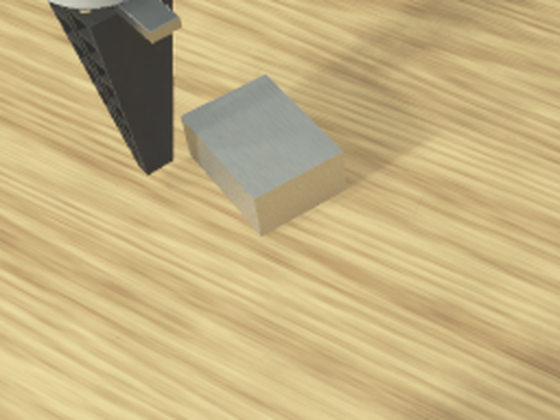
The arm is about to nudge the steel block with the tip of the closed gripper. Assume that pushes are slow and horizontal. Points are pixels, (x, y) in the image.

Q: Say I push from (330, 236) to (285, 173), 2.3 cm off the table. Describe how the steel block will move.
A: It slides along with almost no turn.
